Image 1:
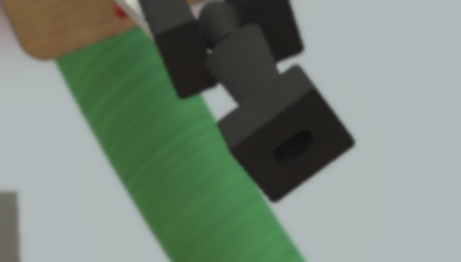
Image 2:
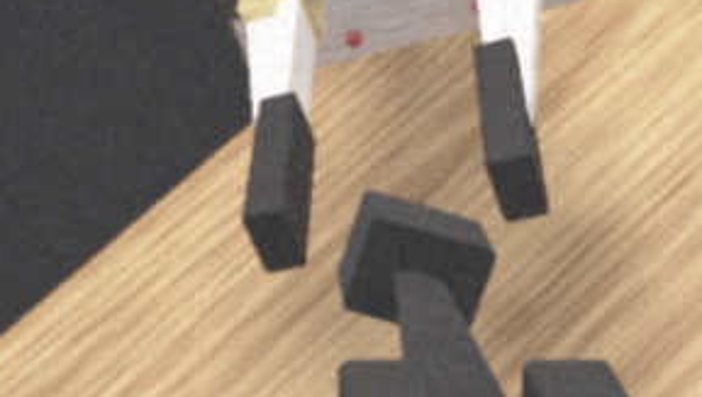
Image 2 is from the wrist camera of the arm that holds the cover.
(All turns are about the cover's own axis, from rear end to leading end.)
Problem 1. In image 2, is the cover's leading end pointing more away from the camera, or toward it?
Away

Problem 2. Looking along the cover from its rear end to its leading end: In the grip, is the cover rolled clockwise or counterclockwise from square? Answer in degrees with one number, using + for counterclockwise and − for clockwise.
-17

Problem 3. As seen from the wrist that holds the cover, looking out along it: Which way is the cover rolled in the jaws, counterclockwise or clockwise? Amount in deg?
17° clockwise
